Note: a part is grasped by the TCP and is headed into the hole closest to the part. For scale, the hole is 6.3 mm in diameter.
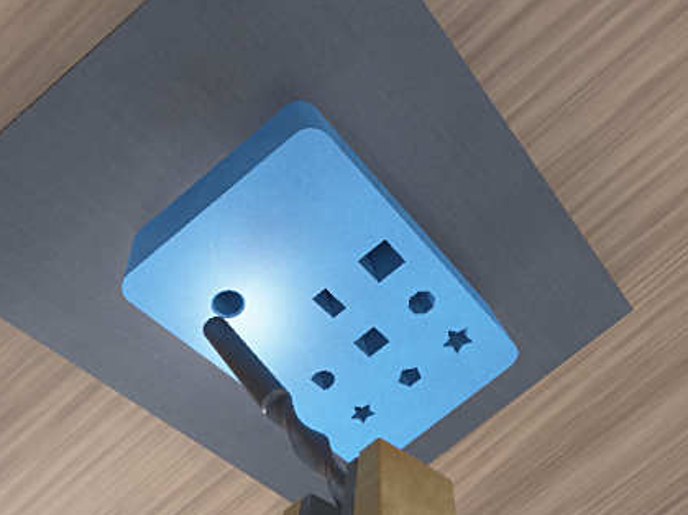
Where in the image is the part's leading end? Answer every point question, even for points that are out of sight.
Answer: [214, 327]
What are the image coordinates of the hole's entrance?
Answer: [228, 304]
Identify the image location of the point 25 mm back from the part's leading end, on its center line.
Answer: [260, 383]
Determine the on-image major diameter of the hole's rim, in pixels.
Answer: 30 px
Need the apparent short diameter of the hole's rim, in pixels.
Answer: 24 px
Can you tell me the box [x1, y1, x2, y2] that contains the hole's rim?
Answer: [213, 292, 243, 316]
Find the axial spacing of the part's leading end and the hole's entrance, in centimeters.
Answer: 0.43 cm
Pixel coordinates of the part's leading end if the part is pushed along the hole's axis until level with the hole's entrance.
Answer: [214, 315]
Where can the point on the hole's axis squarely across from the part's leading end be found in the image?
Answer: [228, 315]
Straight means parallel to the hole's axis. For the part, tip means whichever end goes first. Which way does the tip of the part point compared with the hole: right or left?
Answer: Left
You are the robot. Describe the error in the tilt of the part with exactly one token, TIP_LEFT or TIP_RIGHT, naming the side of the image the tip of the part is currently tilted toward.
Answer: TIP_LEFT
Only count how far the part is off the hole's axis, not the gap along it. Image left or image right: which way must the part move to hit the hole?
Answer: Image right
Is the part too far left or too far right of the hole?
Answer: left
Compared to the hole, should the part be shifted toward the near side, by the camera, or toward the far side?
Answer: Toward the near side, 2.8 mm.
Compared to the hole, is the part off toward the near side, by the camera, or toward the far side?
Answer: Toward the far side, 2.8 mm.
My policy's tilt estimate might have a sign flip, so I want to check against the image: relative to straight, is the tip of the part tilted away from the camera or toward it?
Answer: The tip is tilted away from the camera.
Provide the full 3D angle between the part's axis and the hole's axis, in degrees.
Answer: 21°
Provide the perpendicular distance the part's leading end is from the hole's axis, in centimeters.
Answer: 0.41 cm
